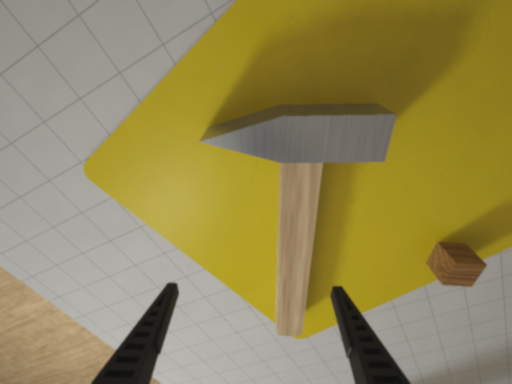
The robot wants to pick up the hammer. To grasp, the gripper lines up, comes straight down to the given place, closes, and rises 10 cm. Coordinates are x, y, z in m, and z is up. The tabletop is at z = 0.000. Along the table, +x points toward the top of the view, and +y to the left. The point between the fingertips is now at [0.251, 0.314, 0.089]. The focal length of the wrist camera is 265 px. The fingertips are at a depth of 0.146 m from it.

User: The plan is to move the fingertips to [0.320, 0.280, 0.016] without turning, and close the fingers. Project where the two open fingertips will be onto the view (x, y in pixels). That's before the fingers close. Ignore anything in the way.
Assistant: [244, 125] and [372, 128]

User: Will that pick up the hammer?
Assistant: No

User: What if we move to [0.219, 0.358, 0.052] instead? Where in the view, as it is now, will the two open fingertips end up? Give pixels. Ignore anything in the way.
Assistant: [137, 276] and [252, 278]

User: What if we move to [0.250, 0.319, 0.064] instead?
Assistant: [181, 256] and [313, 259]
